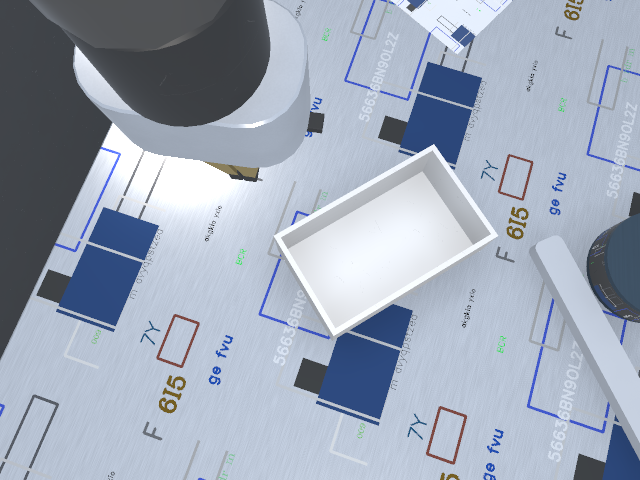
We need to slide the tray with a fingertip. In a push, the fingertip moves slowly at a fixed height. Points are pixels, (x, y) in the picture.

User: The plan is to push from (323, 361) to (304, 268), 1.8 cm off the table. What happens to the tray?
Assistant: It slides, and turns clockwise by about 25° (seen from above).
